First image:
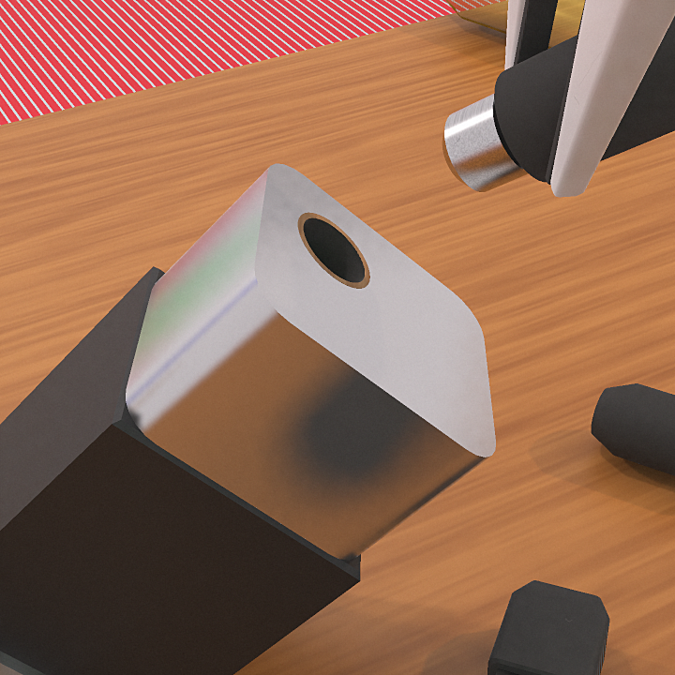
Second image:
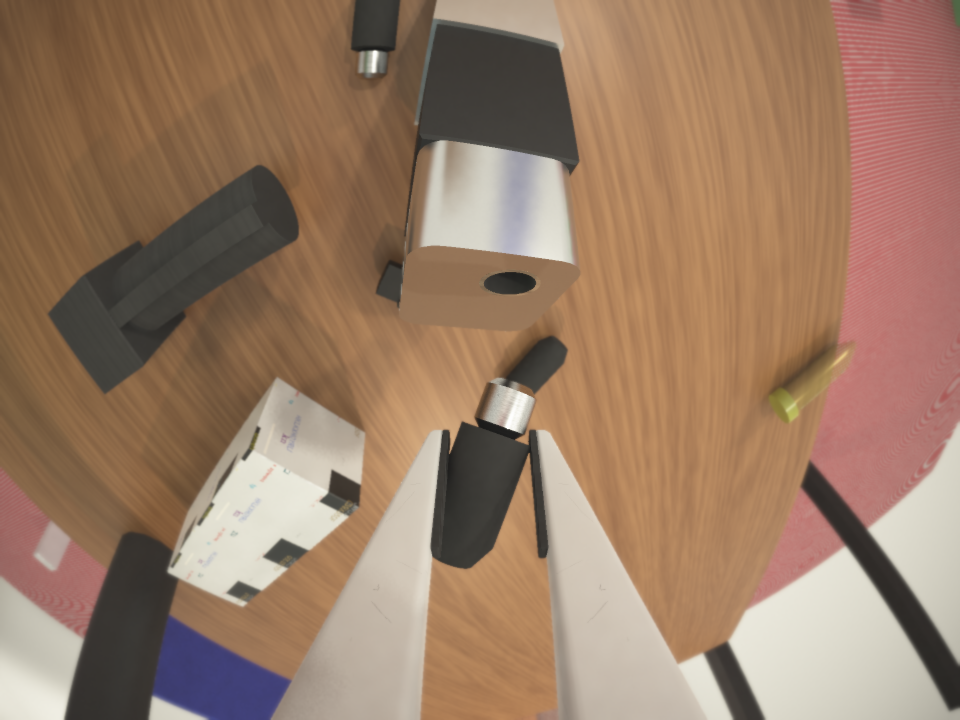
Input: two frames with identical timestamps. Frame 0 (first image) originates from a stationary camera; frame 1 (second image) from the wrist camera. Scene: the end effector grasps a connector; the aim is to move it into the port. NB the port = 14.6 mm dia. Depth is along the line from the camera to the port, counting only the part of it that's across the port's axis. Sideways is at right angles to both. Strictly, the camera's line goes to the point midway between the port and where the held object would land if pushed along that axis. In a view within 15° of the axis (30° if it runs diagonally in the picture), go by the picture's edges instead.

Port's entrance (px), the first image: (334,250)
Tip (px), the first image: (460,156)
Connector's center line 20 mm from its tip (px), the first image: (560,111)
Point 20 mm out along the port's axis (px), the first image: (412,177)
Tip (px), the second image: (514,384)
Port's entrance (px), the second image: (510,283)
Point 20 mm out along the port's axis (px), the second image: (511,352)
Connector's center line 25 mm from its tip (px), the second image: (482,472)
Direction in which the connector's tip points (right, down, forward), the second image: [0.34, -0.93, 0.16]
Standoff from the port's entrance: 27.6 mm
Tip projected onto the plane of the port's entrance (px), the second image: (512,290)
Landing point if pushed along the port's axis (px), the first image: (351,257)
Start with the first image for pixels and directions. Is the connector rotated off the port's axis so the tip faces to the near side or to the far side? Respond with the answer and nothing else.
Far side
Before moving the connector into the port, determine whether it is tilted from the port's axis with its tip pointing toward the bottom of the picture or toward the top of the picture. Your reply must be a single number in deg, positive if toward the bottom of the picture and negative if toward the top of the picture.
-16.1
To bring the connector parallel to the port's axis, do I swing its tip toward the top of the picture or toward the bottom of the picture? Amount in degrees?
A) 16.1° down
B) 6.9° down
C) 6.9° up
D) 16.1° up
A
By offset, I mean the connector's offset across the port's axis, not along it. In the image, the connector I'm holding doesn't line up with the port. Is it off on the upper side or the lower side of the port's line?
lower
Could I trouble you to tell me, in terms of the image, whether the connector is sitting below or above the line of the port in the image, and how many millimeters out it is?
Below, 3.0 mm
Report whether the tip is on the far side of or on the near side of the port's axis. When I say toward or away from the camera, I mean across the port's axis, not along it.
Far side
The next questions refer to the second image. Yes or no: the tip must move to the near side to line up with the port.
Yes
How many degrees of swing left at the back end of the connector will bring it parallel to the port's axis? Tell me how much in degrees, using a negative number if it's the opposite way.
-20.2
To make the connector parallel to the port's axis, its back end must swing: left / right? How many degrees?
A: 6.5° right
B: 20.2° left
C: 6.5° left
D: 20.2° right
D
